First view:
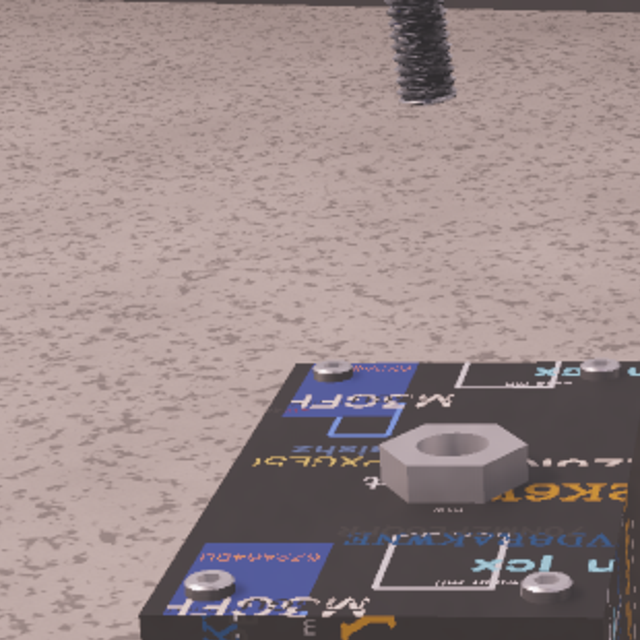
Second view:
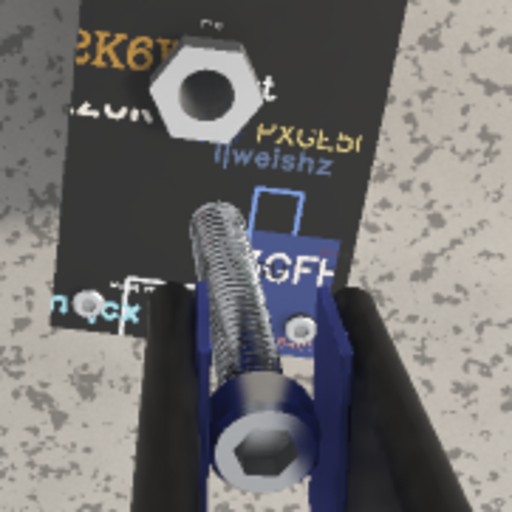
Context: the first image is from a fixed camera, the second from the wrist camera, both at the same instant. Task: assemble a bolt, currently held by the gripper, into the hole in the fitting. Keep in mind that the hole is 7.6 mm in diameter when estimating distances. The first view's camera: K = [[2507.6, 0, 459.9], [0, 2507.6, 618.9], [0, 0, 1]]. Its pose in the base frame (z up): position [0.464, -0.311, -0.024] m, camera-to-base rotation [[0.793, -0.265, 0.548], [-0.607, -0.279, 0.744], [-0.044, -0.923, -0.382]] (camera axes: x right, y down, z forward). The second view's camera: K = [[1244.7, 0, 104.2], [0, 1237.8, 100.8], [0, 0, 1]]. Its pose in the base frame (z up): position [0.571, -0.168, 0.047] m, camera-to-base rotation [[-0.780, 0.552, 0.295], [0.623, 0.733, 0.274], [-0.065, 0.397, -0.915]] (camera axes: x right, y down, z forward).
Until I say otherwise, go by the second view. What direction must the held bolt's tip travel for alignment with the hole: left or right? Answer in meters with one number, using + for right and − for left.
-0.0008
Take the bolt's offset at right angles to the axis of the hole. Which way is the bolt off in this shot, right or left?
It's off to the right.
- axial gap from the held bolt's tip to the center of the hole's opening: 0.0353 m
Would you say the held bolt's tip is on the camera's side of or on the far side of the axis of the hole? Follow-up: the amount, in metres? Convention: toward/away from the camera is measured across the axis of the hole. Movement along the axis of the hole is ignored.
0.0000 m
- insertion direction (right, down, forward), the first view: [0.04, 0.92, 0.38]
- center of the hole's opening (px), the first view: (452, 444)
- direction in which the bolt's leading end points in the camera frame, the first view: [0.13, 0.92, 0.38]
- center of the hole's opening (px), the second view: (206, 95)
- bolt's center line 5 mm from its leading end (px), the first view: (421, 48)
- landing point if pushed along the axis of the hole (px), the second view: (212, 95)
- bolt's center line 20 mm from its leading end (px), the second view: (239, 329)
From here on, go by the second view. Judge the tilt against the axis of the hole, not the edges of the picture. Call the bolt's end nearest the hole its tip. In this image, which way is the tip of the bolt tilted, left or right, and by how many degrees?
Left, 4.9 degrees
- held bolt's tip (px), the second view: (216, 224)
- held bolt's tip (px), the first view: (428, 100)
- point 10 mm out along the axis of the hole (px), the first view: (448, 350)
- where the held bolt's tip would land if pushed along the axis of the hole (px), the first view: (445, 445)
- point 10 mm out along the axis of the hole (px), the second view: (207, 126)
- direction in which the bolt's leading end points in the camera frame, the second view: [-0.02, -0.40, 0.92]
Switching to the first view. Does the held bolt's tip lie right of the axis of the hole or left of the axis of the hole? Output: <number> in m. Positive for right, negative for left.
-0.0008
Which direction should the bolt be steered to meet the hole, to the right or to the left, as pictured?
It should be steered to the right.
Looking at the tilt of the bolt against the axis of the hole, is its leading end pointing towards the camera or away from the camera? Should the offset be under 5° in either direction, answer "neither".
neither
